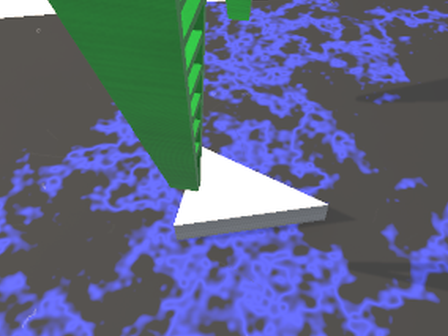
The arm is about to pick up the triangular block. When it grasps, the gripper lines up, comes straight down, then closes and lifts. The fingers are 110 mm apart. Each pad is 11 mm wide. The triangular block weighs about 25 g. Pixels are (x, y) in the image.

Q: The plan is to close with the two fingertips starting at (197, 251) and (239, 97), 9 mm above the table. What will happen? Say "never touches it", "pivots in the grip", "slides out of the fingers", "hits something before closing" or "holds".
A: holds
